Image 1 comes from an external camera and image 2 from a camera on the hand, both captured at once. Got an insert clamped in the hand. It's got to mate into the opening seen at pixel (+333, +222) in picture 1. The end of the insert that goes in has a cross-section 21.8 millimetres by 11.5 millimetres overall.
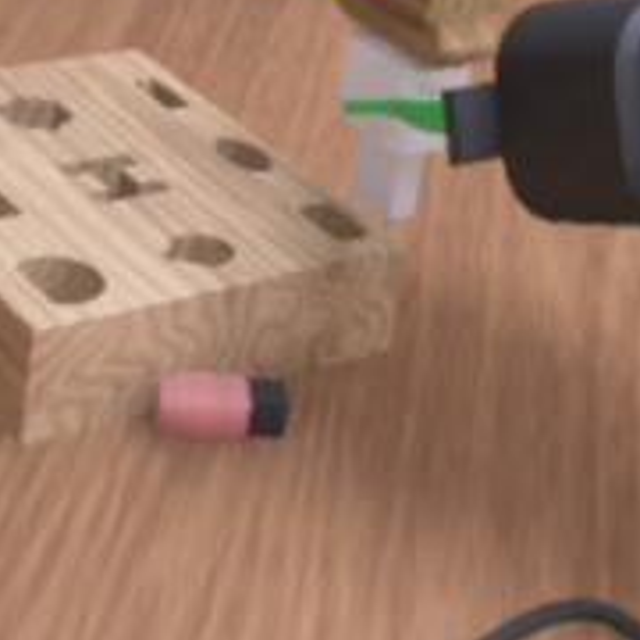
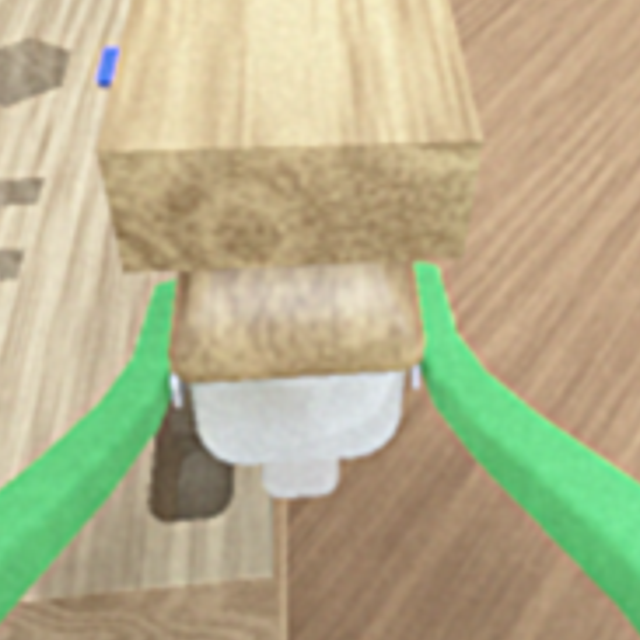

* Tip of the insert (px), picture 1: [379, 204]
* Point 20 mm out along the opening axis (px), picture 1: [343, 162]
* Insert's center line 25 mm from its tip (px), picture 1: [394, 128]
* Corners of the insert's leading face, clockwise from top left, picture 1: [345, 192], [372, 188], [414, 216], [386, 221]
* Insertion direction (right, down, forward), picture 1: [-0.16, 0.93, 0.33]
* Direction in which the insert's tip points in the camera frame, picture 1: [-0.18, 0.94, 0.29]
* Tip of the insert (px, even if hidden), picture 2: [300, 430]
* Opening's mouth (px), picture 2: [194, 445]
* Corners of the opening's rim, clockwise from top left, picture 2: [160, 382], [238, 375], [232, 517], [144, 525]
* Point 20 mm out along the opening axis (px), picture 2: [176, 381]
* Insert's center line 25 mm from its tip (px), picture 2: [298, 341]
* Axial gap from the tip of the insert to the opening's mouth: 3.2 mm
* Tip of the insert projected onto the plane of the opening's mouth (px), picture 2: [301, 439]
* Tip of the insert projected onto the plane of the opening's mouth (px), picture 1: [377, 213]
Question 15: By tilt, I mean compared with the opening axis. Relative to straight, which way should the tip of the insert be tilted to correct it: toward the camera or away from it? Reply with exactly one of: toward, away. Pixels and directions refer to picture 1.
away
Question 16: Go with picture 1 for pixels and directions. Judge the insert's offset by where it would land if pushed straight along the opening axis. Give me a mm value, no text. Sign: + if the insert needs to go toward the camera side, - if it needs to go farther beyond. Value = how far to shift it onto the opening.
11.0
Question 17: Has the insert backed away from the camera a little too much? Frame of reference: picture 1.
Yes
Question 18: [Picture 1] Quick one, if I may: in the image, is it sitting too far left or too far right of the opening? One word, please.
right
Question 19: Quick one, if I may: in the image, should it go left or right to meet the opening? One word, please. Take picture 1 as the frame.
left
